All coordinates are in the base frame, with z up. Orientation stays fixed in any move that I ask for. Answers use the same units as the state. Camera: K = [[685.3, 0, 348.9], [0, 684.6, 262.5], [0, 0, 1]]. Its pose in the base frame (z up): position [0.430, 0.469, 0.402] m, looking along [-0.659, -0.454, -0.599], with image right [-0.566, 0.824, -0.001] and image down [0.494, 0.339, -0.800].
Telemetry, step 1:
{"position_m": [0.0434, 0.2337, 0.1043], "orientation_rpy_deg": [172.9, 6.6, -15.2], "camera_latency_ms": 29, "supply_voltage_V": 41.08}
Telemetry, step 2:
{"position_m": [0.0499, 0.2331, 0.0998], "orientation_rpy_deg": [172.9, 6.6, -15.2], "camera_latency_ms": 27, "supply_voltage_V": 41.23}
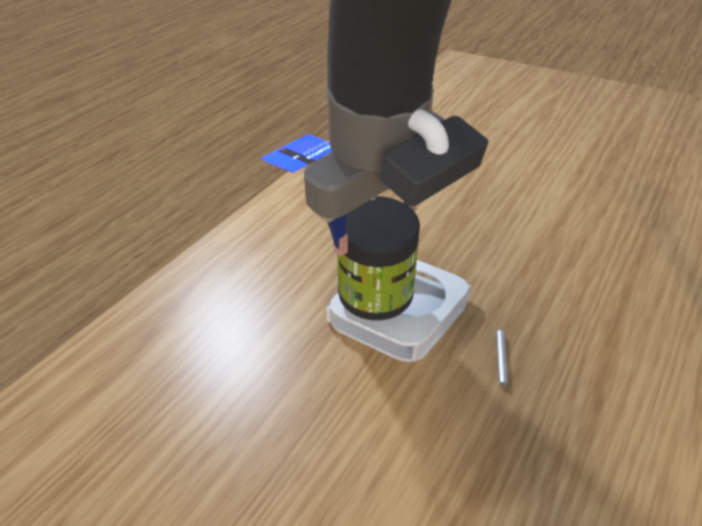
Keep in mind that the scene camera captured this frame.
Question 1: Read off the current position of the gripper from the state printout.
[0.0499, 0.2331, 0.0998]
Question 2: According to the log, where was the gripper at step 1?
[0.0434, 0.2337, 0.1043]
